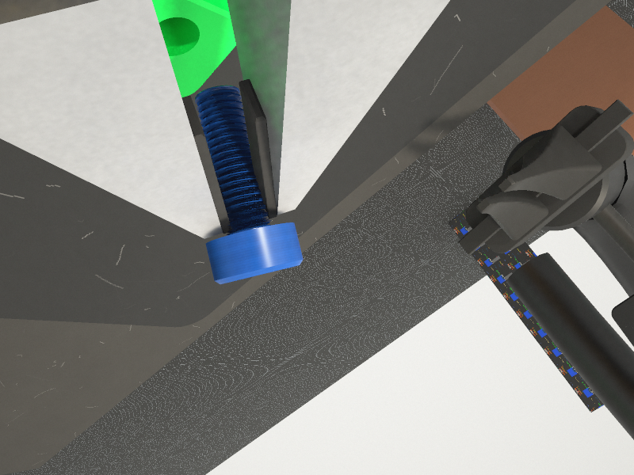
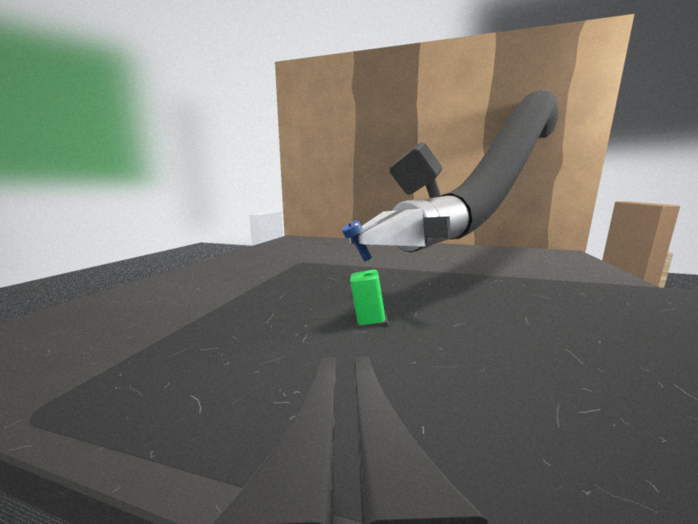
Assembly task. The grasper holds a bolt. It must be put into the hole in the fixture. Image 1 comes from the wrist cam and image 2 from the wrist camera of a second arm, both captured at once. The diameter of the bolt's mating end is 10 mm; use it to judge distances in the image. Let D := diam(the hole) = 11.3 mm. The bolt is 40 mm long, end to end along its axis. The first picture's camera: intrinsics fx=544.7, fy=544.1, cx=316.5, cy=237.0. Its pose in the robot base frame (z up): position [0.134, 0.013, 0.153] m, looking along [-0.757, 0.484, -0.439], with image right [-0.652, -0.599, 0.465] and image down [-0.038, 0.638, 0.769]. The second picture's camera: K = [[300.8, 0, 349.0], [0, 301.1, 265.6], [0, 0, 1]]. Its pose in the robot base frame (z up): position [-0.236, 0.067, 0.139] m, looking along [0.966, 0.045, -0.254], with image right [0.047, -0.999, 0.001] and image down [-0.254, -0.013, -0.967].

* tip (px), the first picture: (217, 93)
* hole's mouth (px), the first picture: (174, 37)
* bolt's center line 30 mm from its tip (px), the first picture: (249, 230)
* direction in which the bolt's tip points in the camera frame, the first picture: [-0.24, -0.97, 0.04]
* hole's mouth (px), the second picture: (367, 274)
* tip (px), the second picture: (367, 258)
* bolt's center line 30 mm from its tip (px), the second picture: (354, 233)
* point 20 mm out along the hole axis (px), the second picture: (364, 256)
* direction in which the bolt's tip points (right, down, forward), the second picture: [0.46, 0.81, 0.35]
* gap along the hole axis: 17.3 mm
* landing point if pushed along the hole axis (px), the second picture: (370, 275)
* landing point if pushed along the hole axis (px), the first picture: (194, 33)

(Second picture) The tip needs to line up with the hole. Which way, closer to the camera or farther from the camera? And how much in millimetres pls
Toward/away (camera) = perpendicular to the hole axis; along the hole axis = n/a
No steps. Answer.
farther, 3.6 mm

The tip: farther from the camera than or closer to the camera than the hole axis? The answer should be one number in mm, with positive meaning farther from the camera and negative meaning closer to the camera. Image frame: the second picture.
-3.6

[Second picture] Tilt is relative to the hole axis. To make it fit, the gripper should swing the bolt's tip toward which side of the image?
Left

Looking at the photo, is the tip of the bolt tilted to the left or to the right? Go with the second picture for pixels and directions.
To the right.

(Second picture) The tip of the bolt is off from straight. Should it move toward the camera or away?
toward

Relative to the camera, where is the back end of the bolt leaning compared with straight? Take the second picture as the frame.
Toward the camera
